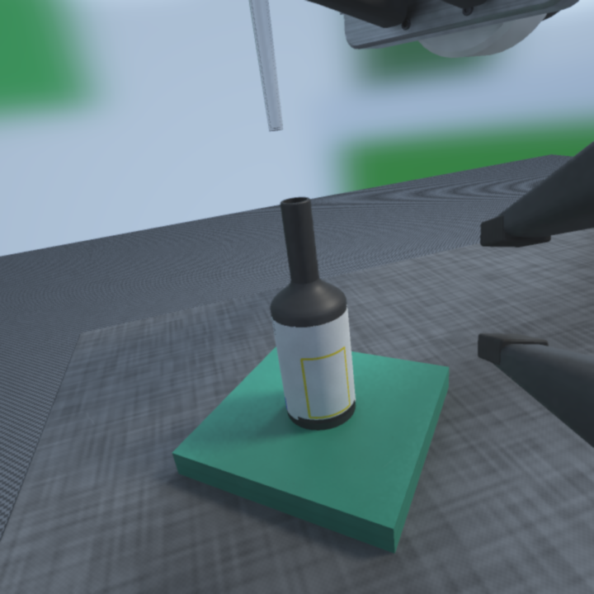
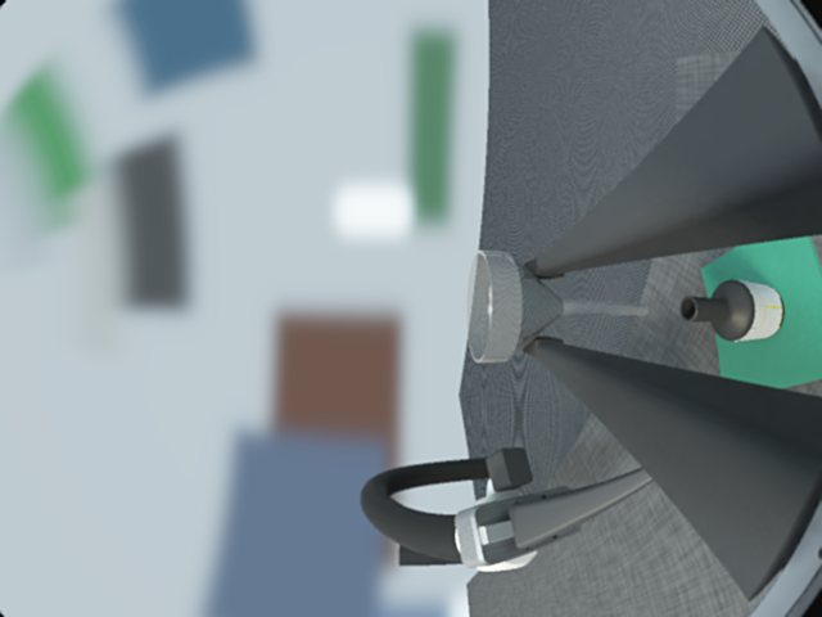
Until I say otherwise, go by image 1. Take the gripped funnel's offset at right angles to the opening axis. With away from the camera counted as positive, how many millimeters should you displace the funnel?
4.3 mm
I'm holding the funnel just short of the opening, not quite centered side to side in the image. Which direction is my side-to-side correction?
Rightward.
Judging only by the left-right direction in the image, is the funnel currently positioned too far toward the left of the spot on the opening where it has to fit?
Yes
